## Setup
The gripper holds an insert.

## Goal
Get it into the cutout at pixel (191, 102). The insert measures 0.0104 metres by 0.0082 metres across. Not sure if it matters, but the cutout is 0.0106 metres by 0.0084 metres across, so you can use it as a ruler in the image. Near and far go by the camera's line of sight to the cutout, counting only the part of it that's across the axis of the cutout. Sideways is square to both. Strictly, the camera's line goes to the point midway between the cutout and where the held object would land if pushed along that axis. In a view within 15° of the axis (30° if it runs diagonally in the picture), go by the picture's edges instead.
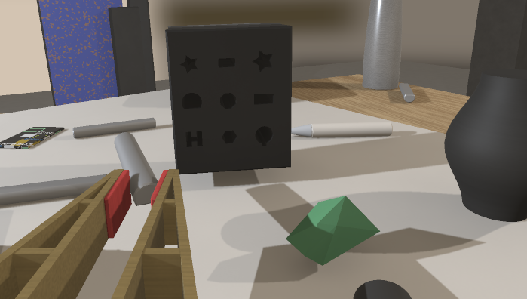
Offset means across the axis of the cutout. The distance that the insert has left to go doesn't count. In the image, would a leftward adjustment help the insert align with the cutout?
No

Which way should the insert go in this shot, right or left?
It should go right.

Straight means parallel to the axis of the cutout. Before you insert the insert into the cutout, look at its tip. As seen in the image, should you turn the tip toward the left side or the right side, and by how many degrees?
The right side, 16 degrees

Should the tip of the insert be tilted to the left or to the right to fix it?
The tip should be tilted to the right.

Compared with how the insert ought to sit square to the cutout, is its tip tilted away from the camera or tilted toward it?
Away from the camera

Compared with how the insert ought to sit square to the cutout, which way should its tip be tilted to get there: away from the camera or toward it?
Toward it

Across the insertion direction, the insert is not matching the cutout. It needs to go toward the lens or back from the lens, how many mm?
Toward the lens, 28.1 mm.

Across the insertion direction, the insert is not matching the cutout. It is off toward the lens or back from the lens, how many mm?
Back from the lens, 28.1 mm.
